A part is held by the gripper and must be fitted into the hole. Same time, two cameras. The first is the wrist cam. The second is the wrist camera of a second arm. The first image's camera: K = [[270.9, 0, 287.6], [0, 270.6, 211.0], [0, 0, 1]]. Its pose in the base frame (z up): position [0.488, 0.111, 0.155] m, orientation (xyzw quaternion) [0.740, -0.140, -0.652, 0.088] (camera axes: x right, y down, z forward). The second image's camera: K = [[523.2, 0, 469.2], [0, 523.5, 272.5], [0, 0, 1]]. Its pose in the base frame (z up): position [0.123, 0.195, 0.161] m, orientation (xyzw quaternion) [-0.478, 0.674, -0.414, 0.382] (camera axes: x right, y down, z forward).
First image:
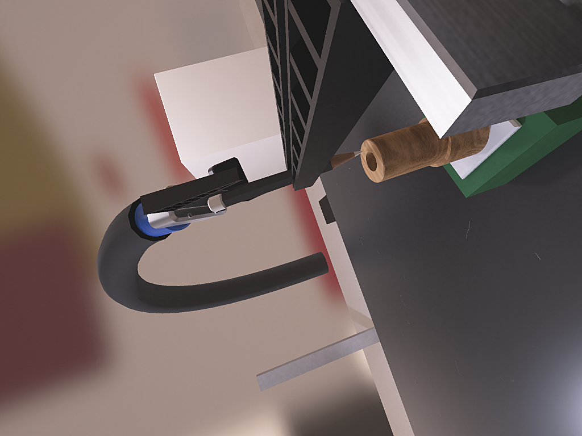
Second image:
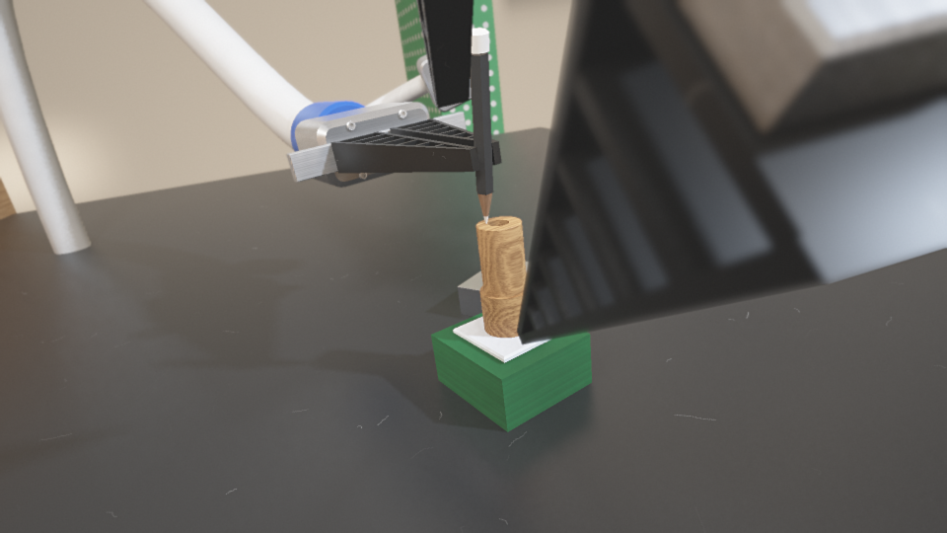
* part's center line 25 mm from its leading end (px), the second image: (484, 175)
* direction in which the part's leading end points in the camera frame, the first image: [0.94, -0.32, -0.12]
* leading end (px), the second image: (486, 223)

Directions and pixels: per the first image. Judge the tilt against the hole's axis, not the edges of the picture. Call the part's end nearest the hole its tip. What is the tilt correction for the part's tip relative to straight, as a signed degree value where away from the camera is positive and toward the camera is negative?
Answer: +14°

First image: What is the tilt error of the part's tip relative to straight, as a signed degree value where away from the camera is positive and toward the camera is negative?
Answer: -14°

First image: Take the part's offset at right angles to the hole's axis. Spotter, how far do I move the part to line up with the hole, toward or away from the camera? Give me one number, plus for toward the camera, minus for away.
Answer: +3.1 mm

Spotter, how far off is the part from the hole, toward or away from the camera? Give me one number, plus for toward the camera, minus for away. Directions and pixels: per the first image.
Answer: -3.1 mm
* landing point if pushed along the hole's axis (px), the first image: (365, 150)
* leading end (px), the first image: (362, 151)
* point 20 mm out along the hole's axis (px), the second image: (494, 182)

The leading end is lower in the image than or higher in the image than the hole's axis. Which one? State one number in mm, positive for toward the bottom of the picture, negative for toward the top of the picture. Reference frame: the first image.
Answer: -6.3

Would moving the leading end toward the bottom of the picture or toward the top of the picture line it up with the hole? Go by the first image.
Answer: down
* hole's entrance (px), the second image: (498, 223)

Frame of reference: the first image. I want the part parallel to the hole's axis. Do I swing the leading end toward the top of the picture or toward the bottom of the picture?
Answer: down

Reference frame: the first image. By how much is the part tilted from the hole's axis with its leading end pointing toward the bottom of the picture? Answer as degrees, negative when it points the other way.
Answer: -2
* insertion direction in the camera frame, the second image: [0.12, 0.92, 0.37]
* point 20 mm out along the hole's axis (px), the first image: (334, 173)
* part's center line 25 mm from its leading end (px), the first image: (315, 168)
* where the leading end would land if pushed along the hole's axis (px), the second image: (486, 226)
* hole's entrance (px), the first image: (371, 161)
